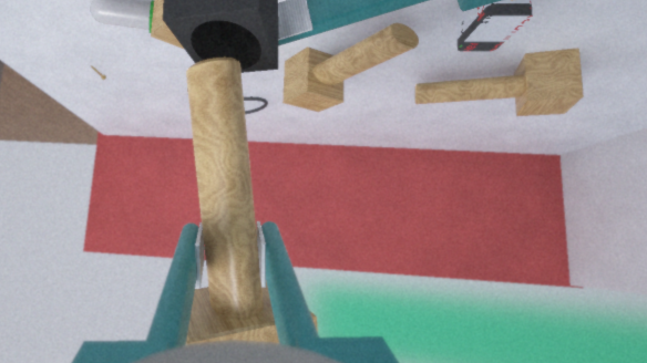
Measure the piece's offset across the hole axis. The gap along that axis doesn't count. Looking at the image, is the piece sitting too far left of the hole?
Yes

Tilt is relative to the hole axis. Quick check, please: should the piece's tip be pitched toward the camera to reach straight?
No

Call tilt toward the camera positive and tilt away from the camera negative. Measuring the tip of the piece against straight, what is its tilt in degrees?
+15°

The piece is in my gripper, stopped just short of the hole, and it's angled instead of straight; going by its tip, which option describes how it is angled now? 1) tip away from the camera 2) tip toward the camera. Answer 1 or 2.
2

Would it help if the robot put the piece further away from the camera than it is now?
No

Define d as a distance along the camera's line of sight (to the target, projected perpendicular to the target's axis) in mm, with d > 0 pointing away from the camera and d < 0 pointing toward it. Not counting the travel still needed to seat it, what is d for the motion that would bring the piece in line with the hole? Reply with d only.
-6.6

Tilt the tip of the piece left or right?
Right

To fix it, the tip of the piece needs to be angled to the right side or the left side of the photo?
It needs to be angled to the right side.
